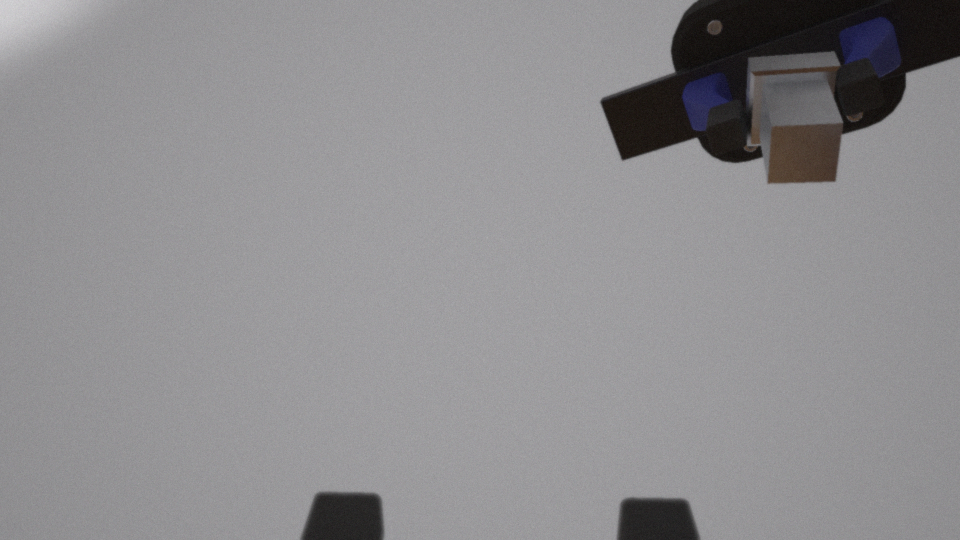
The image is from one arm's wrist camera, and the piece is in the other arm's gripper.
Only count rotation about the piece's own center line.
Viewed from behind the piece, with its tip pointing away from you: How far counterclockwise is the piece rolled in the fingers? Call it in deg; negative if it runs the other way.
18
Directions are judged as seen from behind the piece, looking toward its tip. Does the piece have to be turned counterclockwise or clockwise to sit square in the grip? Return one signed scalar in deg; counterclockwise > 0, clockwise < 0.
-18
